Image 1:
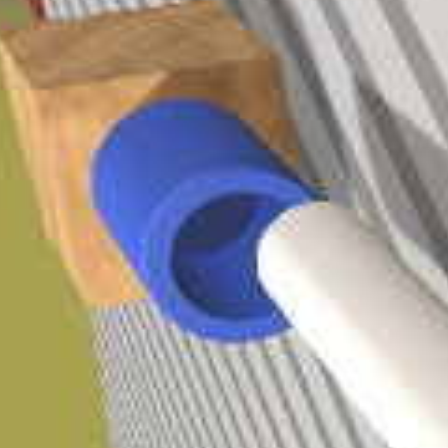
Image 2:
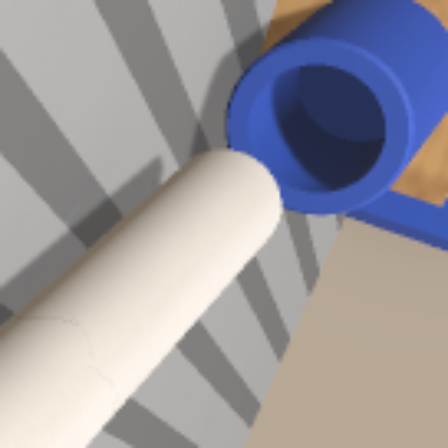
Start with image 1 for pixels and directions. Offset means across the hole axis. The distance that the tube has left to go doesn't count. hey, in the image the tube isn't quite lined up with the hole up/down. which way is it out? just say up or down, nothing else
up
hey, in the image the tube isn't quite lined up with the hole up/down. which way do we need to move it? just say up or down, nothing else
down
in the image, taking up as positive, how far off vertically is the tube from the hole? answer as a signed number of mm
+4.3 mm
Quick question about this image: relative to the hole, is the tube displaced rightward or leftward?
It's displaced rightward.
